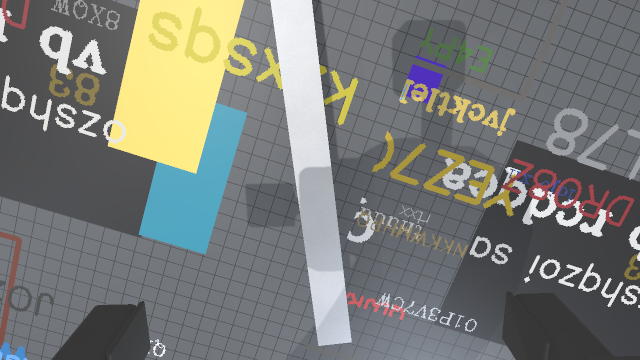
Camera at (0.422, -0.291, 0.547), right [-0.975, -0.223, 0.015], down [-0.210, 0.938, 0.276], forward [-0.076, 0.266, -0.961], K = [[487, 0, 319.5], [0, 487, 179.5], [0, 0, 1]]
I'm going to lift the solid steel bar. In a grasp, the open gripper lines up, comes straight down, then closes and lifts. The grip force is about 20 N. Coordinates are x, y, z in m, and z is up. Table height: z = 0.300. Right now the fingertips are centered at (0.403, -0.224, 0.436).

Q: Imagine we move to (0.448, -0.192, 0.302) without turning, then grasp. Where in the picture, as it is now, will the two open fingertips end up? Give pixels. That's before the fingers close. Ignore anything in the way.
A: (136, 218) and (309, 214)

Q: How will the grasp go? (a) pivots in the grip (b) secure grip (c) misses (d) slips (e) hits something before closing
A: e

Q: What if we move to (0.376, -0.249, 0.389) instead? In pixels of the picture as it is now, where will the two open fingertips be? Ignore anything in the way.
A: (280, 199) and (549, 192)

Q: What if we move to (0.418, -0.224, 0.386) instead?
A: (151, 237) and (411, 230)

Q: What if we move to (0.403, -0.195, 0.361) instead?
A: (196, 285) and (414, 279)
